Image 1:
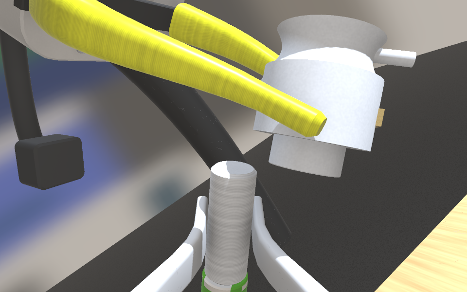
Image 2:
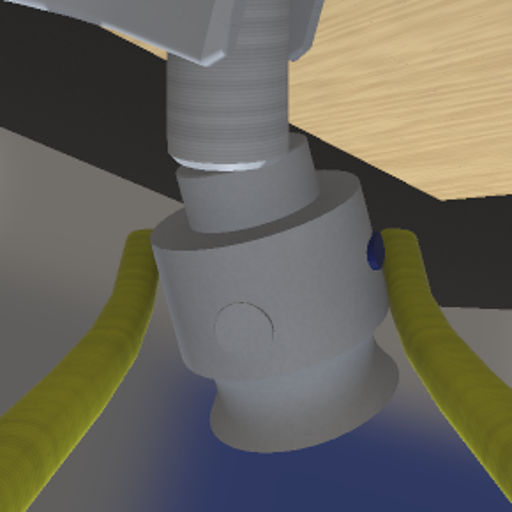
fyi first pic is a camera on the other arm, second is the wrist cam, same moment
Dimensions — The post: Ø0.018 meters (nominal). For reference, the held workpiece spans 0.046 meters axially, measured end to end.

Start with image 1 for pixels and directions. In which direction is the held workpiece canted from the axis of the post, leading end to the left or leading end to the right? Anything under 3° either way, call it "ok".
Left
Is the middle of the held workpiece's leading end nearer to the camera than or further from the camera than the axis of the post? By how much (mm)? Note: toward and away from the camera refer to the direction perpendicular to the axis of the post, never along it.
Nearer, 9.7 mm
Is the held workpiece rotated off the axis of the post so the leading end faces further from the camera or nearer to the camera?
Nearer
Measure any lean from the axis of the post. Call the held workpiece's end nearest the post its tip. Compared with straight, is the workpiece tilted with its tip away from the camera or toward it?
It's tilted with its tip toward the camera.
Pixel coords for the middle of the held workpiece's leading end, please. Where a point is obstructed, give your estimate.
[303, 169]
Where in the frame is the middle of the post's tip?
[234, 167]
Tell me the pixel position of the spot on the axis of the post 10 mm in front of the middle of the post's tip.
[236, 142]
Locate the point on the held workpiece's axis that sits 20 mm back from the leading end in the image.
[314, 112]
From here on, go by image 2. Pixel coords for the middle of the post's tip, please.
[228, 157]
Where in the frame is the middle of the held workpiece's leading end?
[241, 153]
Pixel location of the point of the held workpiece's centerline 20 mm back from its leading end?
[268, 257]
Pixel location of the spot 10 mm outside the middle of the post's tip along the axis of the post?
[228, 223]
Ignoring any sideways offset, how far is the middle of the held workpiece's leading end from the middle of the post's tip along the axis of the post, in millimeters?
5.7 mm
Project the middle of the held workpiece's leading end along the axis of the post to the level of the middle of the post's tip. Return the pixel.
[240, 122]
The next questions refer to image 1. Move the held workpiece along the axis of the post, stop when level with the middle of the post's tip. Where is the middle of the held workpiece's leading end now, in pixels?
[301, 184]
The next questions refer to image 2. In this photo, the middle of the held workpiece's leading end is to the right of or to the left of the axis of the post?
Right
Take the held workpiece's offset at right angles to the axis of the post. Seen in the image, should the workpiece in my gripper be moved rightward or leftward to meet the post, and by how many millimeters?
Leftward, 2.1 mm
